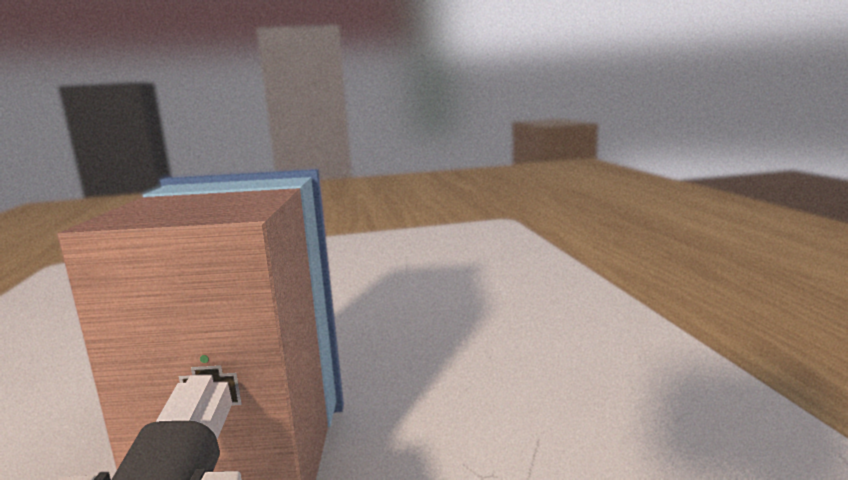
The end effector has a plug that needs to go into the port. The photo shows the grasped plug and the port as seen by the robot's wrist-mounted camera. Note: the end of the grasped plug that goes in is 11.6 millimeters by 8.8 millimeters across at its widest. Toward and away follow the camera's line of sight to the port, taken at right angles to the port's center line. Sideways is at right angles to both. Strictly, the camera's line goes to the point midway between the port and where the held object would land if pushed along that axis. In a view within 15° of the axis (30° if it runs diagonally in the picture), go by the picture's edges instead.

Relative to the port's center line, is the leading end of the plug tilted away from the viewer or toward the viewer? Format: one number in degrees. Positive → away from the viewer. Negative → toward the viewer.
-9
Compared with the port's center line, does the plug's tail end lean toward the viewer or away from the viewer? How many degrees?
Away, 9 degrees
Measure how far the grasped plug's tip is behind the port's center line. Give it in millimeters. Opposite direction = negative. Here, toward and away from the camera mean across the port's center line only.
-1.0
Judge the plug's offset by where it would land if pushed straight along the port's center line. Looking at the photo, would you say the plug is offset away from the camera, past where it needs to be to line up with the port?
No
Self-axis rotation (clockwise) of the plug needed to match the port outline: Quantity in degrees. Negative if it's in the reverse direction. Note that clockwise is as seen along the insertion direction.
-2
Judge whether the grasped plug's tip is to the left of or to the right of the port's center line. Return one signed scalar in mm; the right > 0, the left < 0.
-0.7
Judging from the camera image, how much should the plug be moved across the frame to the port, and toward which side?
0.7 mm toward the right
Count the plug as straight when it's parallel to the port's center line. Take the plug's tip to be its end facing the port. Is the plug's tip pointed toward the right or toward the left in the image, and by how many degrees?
Toward the left, 5°
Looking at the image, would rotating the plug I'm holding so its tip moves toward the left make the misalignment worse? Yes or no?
Yes
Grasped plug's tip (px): (205, 392)
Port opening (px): (210, 390)
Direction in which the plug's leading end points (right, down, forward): [-0.01, -0.45, 0.89]
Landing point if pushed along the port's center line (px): (210, 386)
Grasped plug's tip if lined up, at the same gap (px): (206, 397)
